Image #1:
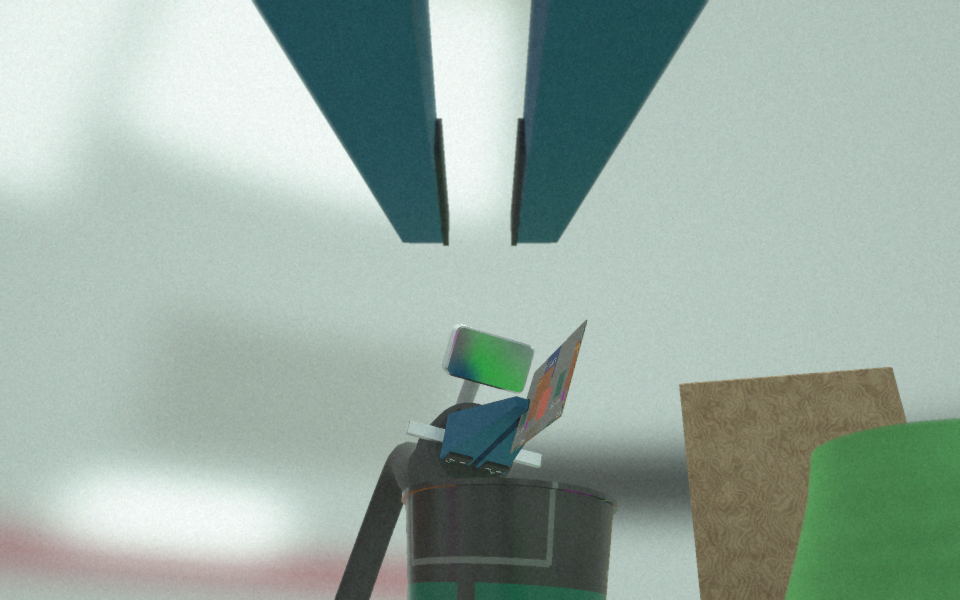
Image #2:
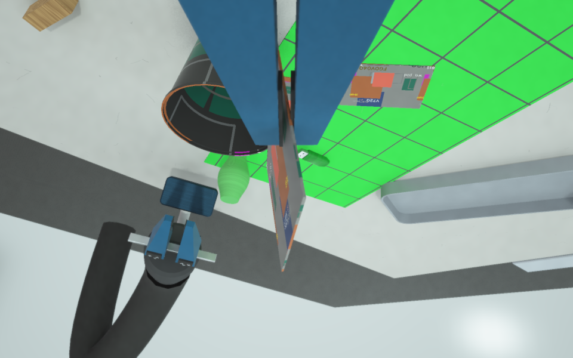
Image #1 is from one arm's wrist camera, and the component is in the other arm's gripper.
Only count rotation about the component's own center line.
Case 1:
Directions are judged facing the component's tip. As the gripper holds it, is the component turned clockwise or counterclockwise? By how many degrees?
Clockwise, 8 degrees
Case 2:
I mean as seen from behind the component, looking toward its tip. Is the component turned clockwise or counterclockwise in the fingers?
Counterclockwise
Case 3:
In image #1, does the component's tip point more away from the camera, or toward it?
Toward
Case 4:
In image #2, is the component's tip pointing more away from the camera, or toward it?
Away
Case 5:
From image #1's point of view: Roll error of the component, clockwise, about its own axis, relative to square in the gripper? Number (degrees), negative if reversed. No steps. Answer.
+8
